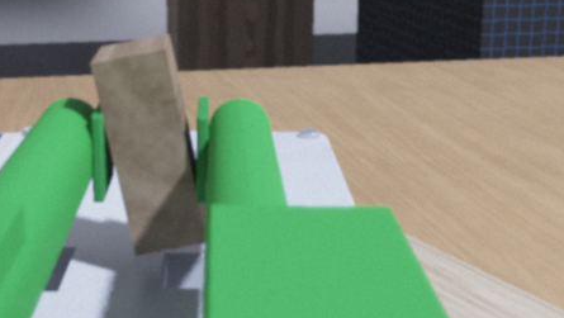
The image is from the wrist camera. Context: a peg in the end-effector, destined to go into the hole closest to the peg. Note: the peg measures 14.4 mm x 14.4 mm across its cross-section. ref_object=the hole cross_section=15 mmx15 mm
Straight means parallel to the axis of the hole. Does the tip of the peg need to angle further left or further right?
Further left

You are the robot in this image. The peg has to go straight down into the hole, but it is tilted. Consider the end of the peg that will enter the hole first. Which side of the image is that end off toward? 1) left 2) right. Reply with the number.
2

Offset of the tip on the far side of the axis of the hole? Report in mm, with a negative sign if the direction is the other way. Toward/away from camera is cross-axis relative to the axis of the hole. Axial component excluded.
+2.8

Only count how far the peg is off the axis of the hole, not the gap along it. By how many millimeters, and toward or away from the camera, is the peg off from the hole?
2.8 mm away from the camera.

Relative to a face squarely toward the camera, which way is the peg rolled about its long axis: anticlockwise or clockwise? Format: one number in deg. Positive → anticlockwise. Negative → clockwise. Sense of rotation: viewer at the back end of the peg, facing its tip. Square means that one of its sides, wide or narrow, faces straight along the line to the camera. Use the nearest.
-8.0

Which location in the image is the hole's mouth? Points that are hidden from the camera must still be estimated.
[201, 269]

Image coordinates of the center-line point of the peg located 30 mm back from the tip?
[141, 95]

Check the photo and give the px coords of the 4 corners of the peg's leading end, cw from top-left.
[142, 226], [208, 214], [207, 243], [135, 256]

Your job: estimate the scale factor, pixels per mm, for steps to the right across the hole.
4.9

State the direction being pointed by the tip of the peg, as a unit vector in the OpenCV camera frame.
[0.20, 0.96, 0.21]

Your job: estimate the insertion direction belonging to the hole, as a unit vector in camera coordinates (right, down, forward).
[0.00, 0.98, 0.20]

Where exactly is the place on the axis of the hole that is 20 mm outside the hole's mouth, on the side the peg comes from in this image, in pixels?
[201, 176]

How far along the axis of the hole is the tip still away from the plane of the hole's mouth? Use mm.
6.4 mm

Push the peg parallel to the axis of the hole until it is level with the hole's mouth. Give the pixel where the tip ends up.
[173, 264]

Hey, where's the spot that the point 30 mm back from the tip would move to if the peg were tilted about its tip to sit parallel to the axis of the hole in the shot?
[172, 92]

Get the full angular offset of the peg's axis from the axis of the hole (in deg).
11.6°
